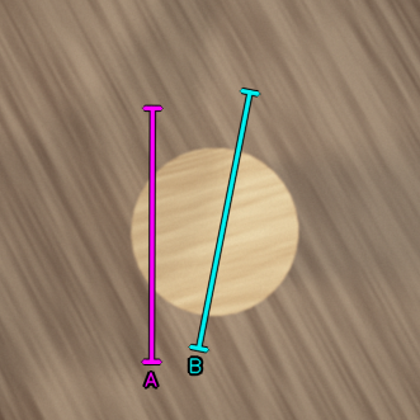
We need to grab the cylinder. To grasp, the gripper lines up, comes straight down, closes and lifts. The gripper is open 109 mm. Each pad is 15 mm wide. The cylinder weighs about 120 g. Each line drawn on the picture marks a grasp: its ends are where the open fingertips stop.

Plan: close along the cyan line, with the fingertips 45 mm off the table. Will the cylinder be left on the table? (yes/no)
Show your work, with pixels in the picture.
Open fingertips: (198, 348) and (249, 92)
Way in: clear.
The fingers overlap it by 28 mm from their tips.
Width at the pads: 59 mm
Once gripped, the pads press on it head-on.
Weight: about 120 g
Center of mass: (223, 226), 1 mm horizontally from the middle of where it's gripped
The pads can hold that.
Answer: no
